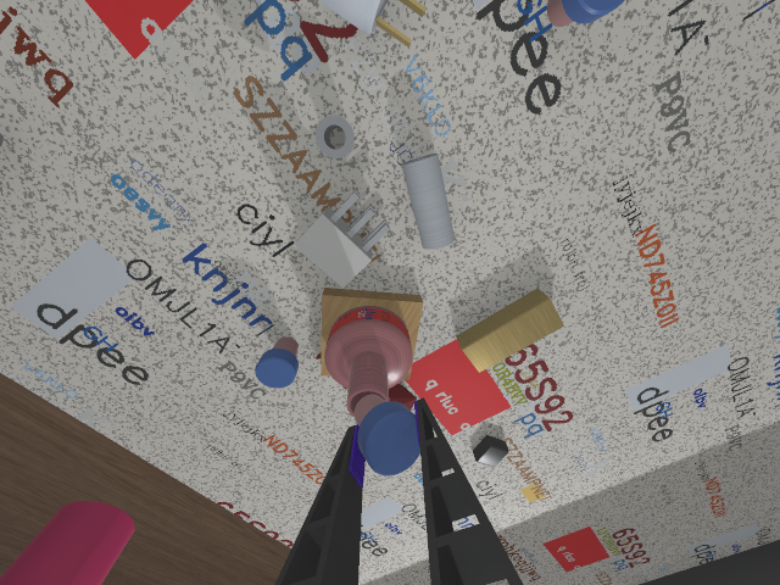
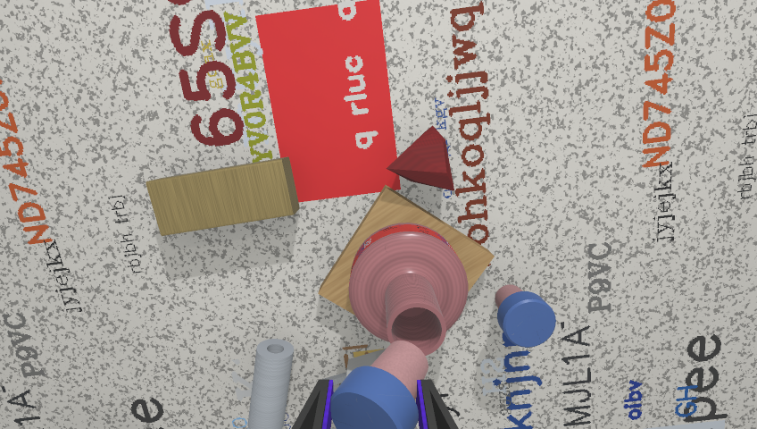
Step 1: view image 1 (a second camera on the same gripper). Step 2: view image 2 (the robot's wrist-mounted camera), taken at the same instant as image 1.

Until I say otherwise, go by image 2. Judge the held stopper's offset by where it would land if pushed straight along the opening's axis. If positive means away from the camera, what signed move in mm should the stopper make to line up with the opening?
-5 mm
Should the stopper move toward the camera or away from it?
toward
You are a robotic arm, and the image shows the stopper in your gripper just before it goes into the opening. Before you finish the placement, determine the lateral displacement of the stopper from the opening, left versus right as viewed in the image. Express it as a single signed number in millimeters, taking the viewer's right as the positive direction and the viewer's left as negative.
-5 mm
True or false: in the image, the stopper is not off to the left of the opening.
False
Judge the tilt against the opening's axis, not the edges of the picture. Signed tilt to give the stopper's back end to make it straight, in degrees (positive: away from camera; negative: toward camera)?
-4°
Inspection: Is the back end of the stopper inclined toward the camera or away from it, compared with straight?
The back end is inclined 4° away from the camera.
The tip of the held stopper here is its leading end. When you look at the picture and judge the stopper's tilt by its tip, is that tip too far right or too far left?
The tip is too far right.
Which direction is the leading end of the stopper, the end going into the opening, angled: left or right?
right
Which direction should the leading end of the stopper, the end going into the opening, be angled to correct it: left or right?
left
